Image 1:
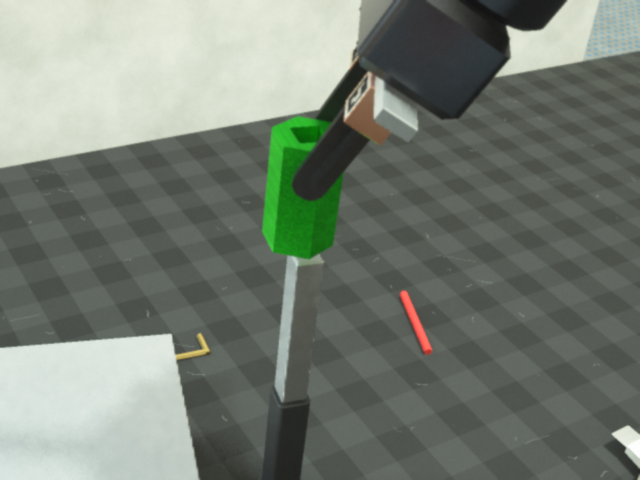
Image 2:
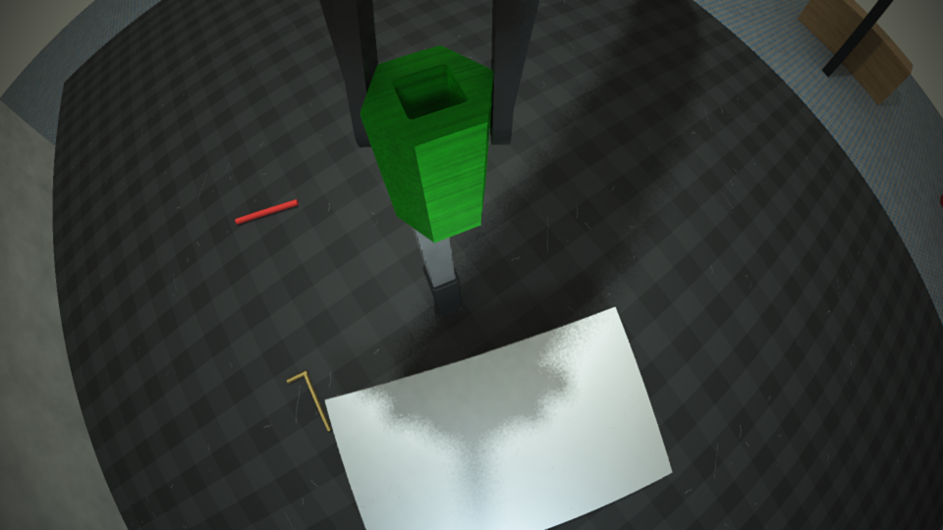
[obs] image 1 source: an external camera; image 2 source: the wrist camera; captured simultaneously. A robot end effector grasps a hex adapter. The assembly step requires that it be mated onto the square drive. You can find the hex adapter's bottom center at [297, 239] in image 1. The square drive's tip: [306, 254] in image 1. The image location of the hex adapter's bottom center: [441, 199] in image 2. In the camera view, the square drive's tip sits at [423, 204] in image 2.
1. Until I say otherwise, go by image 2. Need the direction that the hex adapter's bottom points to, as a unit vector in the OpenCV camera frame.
[-0.01, 0.32, 0.95]

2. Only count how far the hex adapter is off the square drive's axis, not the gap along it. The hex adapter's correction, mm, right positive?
-6.3 mm

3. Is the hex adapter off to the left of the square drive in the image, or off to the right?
It's off to the right.

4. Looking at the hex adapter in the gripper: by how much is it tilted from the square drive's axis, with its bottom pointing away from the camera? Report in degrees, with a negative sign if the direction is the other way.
-1

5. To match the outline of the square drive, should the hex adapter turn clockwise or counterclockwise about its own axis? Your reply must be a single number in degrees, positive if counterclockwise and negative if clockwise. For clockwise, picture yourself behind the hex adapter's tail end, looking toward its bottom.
0

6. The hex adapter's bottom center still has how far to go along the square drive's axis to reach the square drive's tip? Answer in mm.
12.0 mm

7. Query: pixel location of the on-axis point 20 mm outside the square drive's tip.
[416, 175]

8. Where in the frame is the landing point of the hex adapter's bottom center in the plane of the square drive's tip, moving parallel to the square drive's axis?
[444, 215]

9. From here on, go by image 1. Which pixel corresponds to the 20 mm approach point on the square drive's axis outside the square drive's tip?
[310, 215]

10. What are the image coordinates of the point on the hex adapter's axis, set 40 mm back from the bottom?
[307, 156]

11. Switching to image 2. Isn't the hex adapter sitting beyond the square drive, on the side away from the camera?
No

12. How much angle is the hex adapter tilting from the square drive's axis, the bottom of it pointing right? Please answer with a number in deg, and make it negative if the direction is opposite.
-1

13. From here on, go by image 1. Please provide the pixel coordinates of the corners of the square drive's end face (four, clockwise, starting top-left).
[290, 248], [313, 245], [321, 259], [298, 262]

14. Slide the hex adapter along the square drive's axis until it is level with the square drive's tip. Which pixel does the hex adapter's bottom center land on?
[295, 262]
